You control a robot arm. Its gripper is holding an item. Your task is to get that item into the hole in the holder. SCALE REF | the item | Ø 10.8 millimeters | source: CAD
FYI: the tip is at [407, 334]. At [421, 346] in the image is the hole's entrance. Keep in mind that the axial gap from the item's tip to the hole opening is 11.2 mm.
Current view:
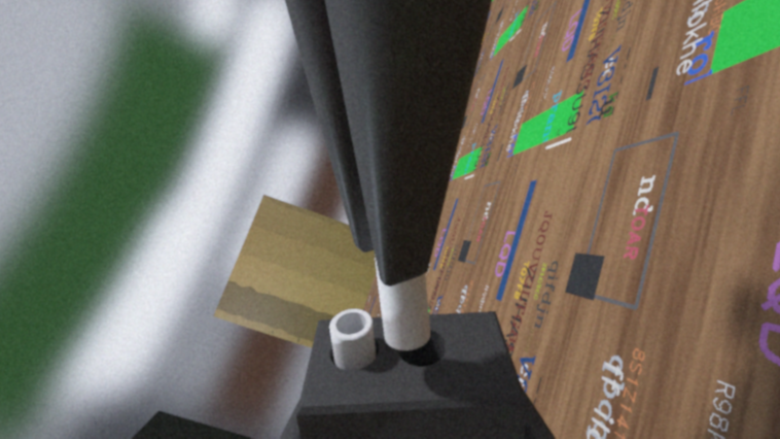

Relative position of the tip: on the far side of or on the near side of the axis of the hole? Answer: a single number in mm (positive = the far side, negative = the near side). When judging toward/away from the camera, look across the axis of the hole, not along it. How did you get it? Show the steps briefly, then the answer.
Tip at [407, 334], hole at [421, 346]
Gap along the axis ≈ 11.2 mm
Pushed straight in, it lands at [409, 369]
Its miss has a component of 22.3 px to the near side
Scale that way ≈ 3.19 px/mm
Offset = 22.3 / 3.19 = 7.0 mm
=> -7.0
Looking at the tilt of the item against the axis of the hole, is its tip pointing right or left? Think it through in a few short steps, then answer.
Tip at [407, 334]
10 mm back along its center line: [403, 297]
If it were straight, that would be at [405, 300]
The difference has a component of 2.0 px left
At about 4.42 px/mm, that's 2.0 / 4.42 = 0.5 mm
Its rear end leans asin(0.5 / 10) = 3° that way, so its tip points right
=> Right
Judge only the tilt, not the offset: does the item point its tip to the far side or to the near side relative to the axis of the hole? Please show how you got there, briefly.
If it were straight, the item would be seen about 46° from end-on
It's seen about 52° from end-on
Its rear end leans 52 - 46 = 6° to the far side, so its tip points to the near side
=> Near side
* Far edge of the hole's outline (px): [420, 328]
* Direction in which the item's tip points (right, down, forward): [0.09, 0.96, 0.28]
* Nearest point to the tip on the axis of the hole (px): [419, 312]
